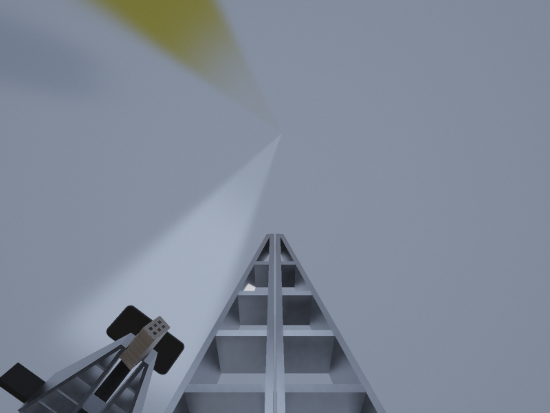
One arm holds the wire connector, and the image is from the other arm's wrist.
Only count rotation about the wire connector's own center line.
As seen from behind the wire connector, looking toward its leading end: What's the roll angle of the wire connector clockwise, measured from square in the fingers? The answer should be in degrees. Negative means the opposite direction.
-13

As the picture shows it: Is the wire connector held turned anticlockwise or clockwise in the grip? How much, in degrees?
13° clockwise

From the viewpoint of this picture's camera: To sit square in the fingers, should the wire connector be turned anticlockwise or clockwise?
anticlockwise

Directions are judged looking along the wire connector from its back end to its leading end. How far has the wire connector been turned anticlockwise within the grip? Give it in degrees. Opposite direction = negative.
13
